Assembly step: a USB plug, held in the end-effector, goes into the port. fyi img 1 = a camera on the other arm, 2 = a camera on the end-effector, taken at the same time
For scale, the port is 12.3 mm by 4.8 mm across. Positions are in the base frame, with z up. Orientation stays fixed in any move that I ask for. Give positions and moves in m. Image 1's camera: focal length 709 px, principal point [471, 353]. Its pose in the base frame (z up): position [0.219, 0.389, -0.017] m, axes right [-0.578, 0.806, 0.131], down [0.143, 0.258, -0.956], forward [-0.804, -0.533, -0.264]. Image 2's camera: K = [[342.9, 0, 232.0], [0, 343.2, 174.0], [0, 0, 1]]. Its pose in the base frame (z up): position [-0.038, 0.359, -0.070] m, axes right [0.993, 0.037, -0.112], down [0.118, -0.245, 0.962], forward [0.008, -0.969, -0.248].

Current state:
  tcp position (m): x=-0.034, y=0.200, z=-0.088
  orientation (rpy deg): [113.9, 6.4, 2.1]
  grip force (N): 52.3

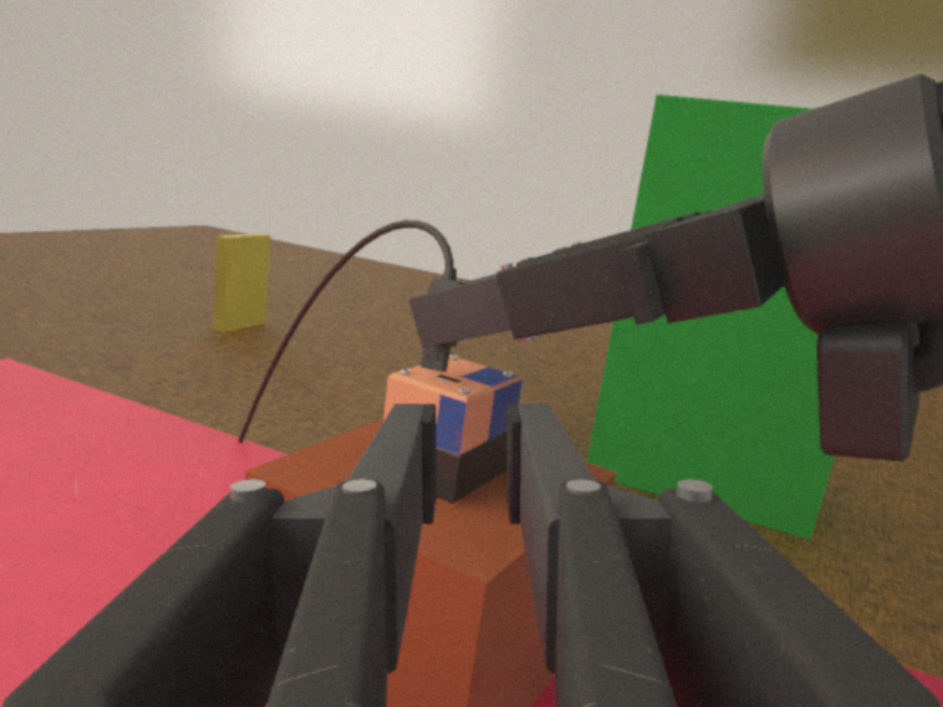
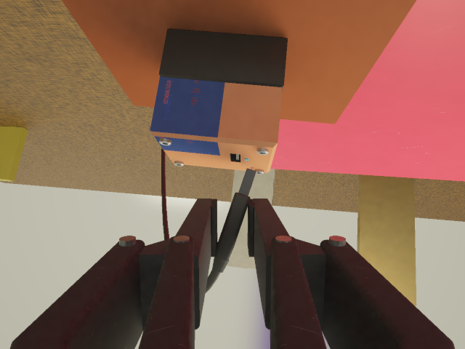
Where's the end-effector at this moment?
x=-0.034, y=0.200, z=-0.088
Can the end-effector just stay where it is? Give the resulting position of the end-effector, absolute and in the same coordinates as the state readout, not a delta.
x=-0.034, y=0.200, z=-0.088
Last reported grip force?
52.3 N
